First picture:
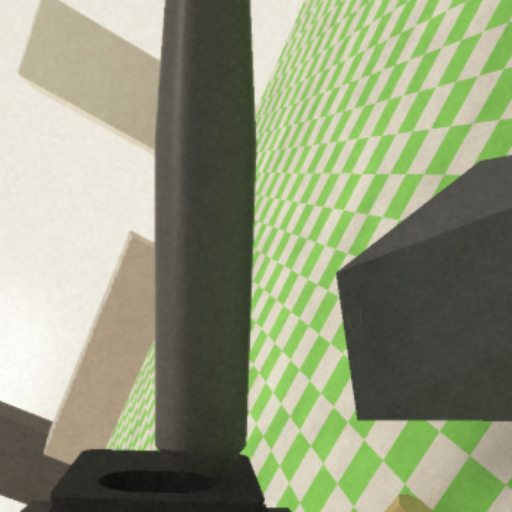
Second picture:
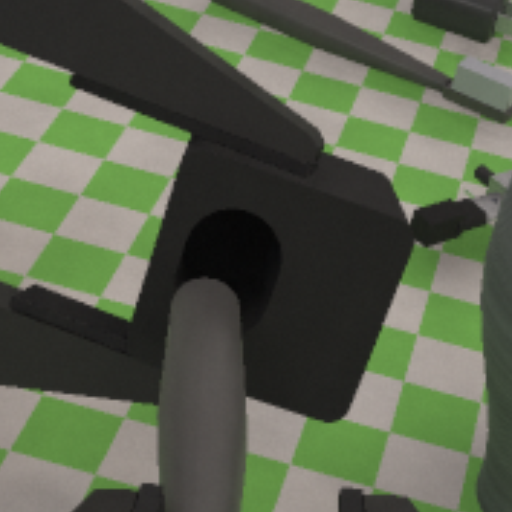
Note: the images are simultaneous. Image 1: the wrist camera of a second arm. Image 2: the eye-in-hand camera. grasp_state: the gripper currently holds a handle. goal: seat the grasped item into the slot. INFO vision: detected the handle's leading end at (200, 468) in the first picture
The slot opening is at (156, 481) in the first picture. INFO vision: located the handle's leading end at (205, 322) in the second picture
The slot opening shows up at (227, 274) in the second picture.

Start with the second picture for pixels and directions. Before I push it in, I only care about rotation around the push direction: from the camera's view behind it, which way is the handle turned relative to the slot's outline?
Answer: Counterclockwise
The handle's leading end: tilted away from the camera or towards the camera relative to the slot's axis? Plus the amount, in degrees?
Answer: 0.7° away
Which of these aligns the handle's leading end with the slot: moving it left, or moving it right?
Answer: Right
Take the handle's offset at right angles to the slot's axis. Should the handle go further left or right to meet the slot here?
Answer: right
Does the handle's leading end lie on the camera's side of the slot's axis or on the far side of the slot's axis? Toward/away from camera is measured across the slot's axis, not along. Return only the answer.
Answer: Far side
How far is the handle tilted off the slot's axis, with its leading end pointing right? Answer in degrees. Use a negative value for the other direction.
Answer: -2.2
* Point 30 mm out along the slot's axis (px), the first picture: (159, 299)
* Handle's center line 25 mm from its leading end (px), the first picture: (203, 315)
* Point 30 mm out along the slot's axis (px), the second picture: (219, 330)
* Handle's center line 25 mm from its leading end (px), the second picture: (204, 373)
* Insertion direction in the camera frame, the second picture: [-0.02, -0.43, 0.90]
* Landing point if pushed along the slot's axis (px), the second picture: (206, 317)
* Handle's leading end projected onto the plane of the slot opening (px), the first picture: (200, 483)
